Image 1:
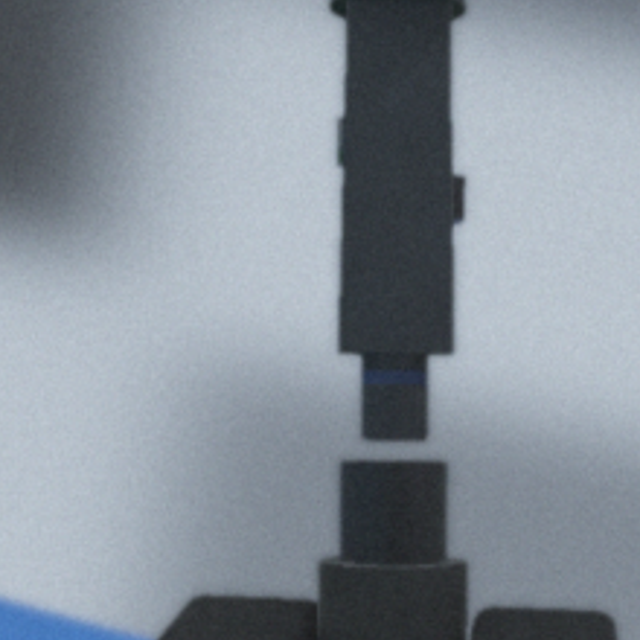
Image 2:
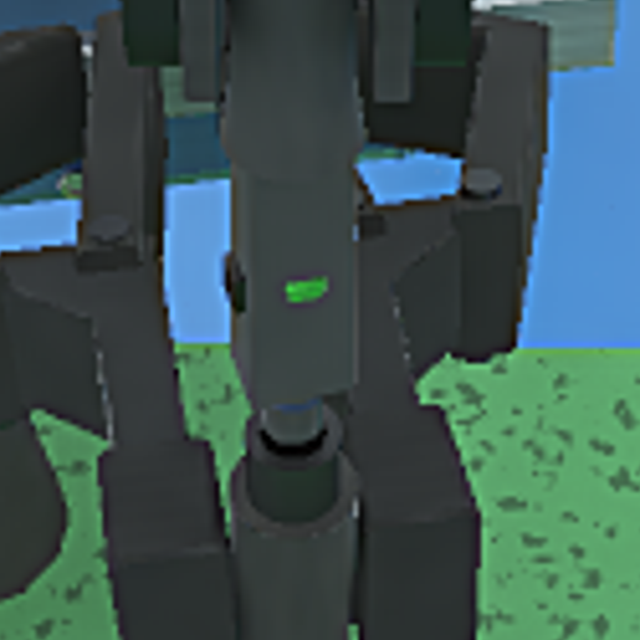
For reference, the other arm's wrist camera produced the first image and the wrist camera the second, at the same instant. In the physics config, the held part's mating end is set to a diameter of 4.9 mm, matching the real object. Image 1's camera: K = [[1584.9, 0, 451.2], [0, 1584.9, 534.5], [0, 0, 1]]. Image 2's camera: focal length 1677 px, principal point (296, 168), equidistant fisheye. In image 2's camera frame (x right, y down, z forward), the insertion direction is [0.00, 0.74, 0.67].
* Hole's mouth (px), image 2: (293, 432)
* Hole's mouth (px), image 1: (394, 460)
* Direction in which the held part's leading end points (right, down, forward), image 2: [0.00, 0.74, 0.67]
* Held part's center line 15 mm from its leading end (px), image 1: (396, 231)
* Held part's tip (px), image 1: (394, 441)
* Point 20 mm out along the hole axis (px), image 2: (292, 258)
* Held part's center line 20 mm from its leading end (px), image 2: (292, 244)
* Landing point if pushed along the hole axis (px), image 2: (292, 432)

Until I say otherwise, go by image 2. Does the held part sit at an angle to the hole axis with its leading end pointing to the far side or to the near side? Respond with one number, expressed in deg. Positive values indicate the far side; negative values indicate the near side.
0
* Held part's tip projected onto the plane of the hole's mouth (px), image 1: (394, 460)
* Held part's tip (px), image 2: (292, 421)

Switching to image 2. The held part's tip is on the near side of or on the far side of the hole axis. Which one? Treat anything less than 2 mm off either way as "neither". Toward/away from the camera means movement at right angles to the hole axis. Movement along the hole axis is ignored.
neither
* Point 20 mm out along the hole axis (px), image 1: (396, 180)

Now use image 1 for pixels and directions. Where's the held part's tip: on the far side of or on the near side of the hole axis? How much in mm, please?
0.1 mm to the near side

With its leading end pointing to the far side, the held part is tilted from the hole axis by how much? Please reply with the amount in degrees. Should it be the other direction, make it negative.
0
